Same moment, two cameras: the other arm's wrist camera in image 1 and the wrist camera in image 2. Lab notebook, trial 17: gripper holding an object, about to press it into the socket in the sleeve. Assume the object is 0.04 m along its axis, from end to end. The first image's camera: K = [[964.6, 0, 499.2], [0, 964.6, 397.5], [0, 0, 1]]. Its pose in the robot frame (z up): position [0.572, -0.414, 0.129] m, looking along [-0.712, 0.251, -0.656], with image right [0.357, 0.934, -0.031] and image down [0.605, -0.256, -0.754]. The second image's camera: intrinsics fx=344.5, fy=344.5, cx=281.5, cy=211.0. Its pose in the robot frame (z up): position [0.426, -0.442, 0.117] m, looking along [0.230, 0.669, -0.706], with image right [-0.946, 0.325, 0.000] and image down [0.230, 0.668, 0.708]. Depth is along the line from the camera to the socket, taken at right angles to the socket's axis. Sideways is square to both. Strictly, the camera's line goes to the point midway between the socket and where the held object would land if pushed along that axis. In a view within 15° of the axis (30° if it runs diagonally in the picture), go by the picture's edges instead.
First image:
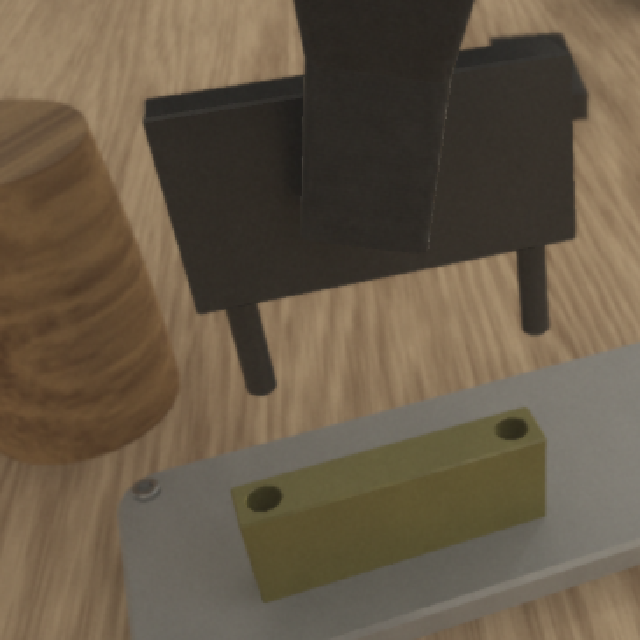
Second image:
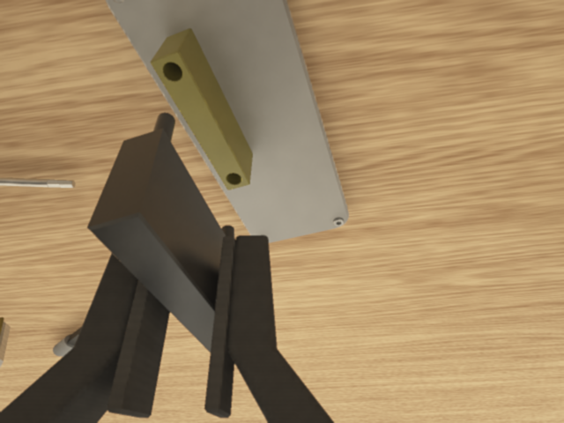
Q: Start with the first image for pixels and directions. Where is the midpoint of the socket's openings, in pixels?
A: (391, 462)
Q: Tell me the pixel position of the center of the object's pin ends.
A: (403, 359)
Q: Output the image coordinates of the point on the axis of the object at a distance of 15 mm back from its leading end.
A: (388, 264)
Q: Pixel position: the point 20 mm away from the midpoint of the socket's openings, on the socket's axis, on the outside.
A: (376, 360)
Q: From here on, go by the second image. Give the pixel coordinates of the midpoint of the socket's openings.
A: (207, 132)
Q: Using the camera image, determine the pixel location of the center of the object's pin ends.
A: (201, 181)
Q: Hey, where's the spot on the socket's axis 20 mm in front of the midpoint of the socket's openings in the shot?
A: (195, 173)
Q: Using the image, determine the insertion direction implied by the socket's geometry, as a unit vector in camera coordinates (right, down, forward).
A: [0.00, -0.71, 0.71]
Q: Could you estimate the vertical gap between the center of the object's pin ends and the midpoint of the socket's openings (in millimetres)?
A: 19.2 mm
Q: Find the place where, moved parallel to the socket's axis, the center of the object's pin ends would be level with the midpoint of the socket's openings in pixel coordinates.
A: (211, 142)
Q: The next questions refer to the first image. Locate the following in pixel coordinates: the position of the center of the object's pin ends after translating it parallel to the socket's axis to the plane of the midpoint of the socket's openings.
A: (415, 456)
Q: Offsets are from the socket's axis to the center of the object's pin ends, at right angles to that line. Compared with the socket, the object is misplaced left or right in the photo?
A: Right
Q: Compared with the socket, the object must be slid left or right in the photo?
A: Left
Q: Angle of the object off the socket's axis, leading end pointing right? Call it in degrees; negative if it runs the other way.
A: +1
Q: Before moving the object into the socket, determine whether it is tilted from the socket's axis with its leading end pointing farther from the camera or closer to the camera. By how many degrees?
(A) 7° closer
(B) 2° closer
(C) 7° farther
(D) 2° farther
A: A
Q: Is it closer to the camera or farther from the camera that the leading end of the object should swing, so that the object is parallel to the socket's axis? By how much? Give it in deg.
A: farther, 7°
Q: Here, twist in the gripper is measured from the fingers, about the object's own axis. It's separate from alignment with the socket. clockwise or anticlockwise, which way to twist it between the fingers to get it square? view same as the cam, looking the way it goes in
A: clockwise
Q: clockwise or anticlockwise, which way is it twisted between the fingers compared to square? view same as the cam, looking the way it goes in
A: anticlockwise
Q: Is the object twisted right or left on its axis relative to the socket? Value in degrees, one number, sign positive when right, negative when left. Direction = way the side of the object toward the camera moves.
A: -4
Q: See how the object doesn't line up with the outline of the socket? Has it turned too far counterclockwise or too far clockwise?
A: clockwise
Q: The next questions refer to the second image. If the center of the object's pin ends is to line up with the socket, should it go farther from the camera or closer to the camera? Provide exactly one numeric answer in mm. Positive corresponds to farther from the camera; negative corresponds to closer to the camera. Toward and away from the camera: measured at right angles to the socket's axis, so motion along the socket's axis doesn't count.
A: -3.0
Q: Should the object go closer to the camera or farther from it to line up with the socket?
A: Closer
